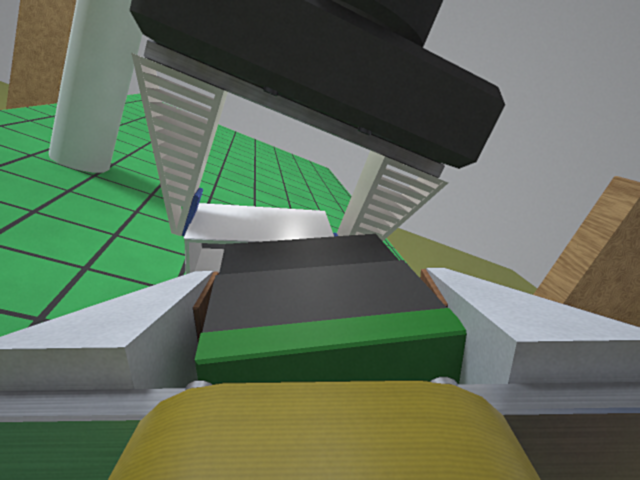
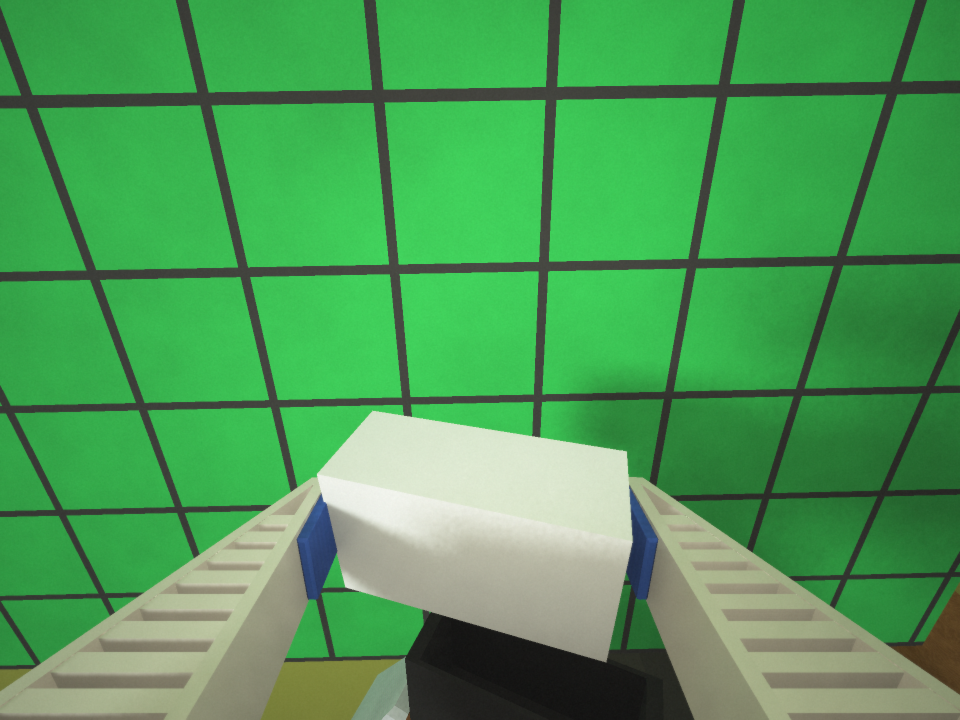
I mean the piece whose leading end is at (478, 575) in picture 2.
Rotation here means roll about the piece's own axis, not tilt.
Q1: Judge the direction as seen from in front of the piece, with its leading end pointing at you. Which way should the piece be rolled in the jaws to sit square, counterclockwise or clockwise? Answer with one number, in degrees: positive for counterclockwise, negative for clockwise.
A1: -16
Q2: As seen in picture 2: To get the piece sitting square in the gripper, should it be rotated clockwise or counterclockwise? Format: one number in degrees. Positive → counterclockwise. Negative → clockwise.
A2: +16
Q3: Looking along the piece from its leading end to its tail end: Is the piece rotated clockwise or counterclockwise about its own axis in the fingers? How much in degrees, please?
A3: counterclockwise, 16 deg
